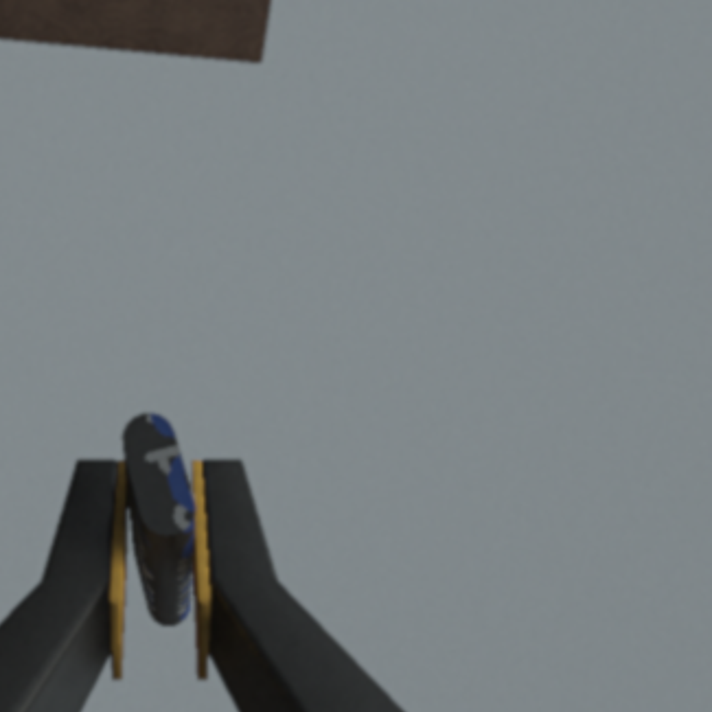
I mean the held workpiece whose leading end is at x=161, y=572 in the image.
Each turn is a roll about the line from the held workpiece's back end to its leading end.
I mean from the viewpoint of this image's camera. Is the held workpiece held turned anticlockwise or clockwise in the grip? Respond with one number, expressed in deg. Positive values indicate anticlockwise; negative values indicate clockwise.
15

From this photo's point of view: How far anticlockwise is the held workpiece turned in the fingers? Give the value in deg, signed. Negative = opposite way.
15

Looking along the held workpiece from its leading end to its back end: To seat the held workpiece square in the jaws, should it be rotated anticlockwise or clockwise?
anticlockwise

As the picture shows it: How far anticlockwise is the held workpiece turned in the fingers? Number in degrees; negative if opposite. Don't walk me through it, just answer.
15
